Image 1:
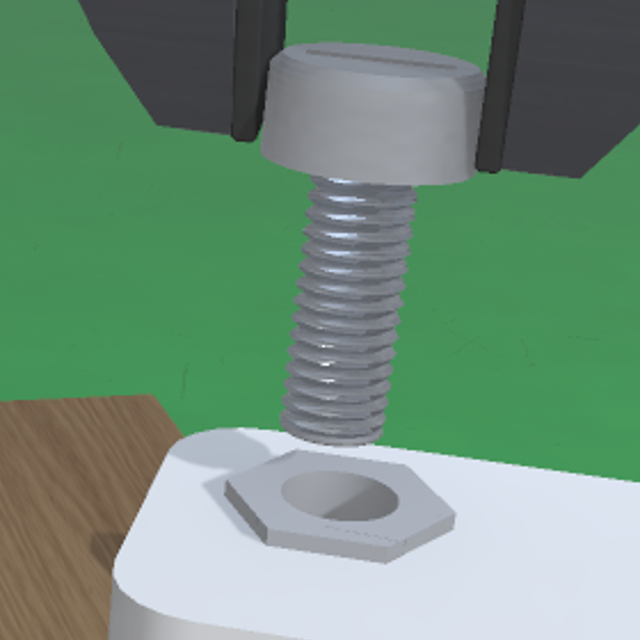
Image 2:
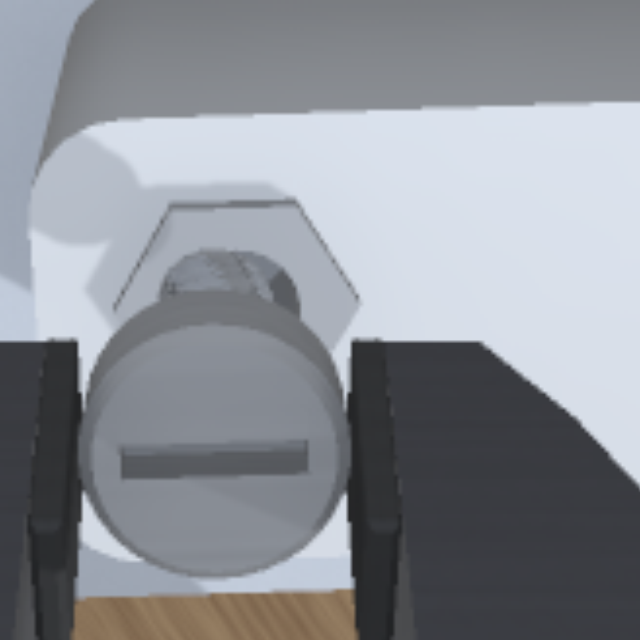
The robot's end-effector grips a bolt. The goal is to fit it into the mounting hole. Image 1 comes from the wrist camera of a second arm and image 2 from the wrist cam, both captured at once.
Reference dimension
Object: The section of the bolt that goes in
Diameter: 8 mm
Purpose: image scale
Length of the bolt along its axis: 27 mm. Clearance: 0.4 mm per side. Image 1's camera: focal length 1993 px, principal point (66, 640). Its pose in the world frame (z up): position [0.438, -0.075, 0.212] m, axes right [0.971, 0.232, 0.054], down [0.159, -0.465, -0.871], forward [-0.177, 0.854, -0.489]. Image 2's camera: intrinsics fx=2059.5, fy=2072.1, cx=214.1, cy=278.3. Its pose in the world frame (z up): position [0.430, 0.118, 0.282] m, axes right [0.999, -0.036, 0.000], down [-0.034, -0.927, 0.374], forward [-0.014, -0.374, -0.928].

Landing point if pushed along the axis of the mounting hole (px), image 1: (324, 480)
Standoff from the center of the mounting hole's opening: 4.1 mm
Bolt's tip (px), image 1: (330, 430)
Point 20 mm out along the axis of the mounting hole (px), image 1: (374, 236)
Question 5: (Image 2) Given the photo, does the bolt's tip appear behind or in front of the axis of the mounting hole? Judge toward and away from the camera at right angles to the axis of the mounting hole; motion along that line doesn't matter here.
In front
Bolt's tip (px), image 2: (214, 302)
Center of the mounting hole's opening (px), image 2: (236, 309)
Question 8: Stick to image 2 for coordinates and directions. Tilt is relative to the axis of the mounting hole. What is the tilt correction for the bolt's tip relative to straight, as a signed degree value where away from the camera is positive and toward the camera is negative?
-4°
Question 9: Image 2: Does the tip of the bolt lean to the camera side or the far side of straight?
It leans to the far side, by 4°.
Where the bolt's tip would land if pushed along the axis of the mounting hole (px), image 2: (214, 279)
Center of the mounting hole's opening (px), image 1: (339, 495)
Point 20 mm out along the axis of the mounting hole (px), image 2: (240, 437)
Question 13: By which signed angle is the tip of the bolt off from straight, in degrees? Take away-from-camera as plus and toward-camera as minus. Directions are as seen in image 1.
-4°
